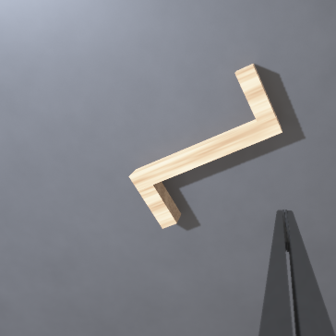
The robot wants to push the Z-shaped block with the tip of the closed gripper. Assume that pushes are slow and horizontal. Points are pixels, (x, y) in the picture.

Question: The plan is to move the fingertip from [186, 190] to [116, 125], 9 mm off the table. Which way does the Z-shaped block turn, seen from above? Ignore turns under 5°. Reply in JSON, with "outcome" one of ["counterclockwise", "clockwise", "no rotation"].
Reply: {"outcome": "clockwise"}
